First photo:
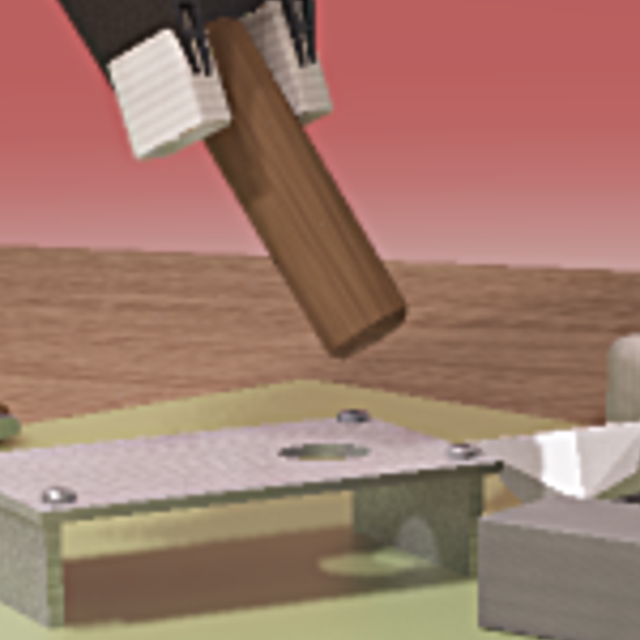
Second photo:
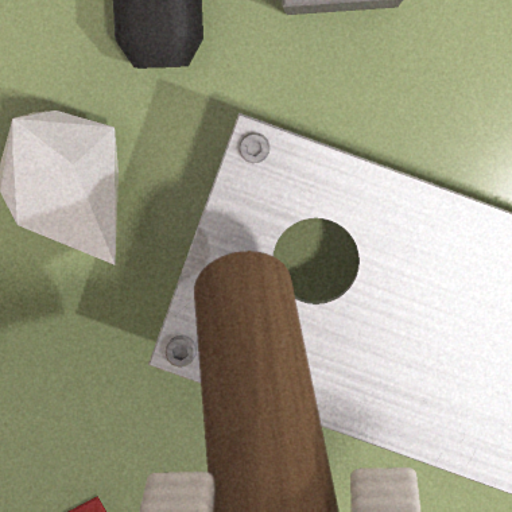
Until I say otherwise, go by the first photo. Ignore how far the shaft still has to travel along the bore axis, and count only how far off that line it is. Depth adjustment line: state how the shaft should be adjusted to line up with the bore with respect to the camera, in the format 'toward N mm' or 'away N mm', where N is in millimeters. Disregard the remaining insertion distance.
toward 9.5 mm
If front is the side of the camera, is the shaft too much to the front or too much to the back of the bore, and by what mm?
Too much to the back, 9.5 mm.
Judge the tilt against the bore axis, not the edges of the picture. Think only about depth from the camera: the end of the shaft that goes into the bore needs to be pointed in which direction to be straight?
Away from the camera
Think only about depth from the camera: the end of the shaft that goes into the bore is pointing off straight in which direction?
Toward the camera
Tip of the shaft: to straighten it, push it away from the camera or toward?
Away
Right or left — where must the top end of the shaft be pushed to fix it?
It must be pushed to the right.
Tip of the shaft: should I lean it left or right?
Left.
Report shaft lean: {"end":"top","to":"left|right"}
{"end":"top","to":"left"}
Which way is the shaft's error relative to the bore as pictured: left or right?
Right
